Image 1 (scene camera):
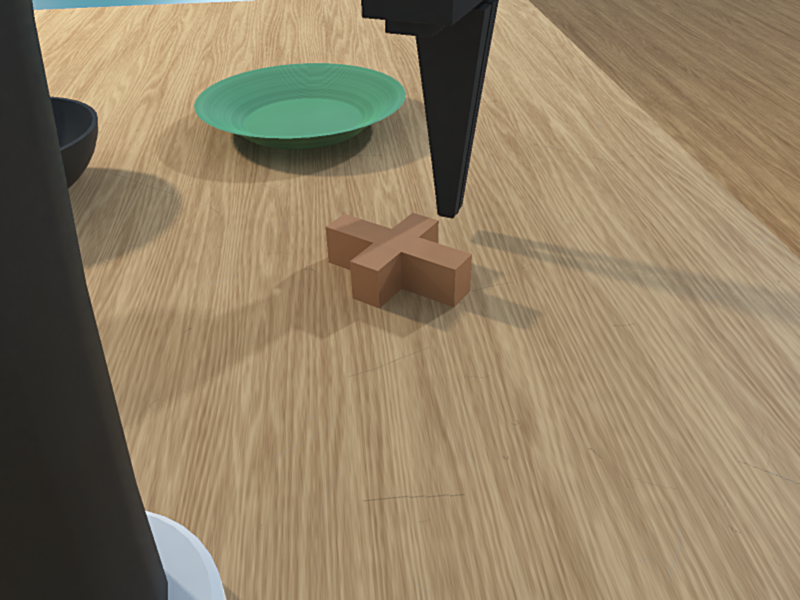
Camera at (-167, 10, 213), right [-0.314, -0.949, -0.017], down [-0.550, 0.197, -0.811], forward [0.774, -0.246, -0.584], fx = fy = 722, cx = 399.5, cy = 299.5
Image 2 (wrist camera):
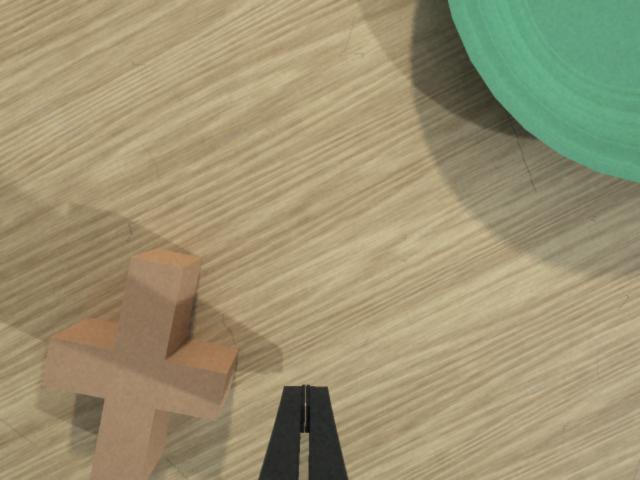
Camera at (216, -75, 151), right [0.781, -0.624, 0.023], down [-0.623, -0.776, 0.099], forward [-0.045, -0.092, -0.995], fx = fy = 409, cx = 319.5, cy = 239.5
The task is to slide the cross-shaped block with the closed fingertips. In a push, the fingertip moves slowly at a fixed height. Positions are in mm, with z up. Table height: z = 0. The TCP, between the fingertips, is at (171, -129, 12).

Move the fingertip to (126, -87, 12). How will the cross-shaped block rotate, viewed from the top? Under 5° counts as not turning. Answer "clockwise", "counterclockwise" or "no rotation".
clockwise
